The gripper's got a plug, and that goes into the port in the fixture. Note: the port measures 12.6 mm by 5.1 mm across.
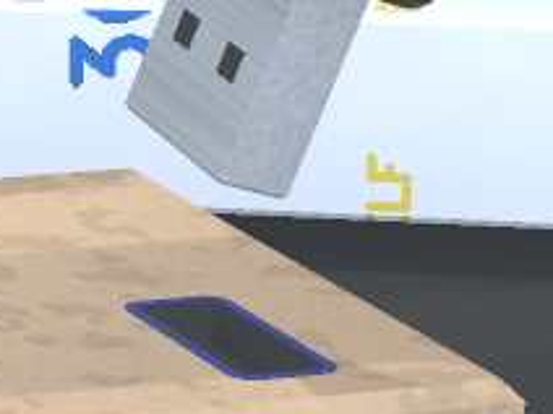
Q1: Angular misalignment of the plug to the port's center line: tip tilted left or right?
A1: left
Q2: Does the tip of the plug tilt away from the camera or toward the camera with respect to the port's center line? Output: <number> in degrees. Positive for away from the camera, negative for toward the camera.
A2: -3
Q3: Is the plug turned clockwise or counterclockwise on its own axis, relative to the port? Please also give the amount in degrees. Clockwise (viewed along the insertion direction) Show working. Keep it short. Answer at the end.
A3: Across its tip, its midline runs from [168, 144] to [237, 161]
Matched to the port, that would run from [168, 144] to [236, 161]
So it's rolled about 1° clockwise
=> clockwise, 1 degree
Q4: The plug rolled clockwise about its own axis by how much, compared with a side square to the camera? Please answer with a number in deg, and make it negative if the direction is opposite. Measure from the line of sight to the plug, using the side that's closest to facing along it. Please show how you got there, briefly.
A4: Across its tip, its midline runs from [168, 144] to [237, 161]
Square to the camera, that would run from [164, 137] to [241, 168]
So it's rolled about 33° counterclockwise
=> -33
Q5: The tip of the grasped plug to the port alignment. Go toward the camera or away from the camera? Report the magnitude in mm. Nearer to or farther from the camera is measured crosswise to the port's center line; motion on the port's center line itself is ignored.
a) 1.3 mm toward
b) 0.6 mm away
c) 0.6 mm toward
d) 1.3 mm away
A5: a
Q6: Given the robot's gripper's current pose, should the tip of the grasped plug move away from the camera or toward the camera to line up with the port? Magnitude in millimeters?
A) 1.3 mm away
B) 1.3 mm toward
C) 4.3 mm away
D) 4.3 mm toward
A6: B
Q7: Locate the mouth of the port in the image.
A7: [229, 337]
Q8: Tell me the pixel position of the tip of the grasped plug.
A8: [203, 152]
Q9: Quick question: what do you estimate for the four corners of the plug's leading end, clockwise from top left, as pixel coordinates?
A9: [121, 105], [188, 123], [287, 202], [217, 184]
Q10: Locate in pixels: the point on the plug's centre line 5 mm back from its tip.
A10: [238, 67]
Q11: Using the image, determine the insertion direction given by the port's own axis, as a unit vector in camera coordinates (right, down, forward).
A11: [-0.04, 0.92, 0.38]
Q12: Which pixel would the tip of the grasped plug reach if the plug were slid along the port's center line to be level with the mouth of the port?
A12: [188, 326]
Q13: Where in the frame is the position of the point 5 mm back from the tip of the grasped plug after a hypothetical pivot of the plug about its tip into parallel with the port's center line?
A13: [210, 62]
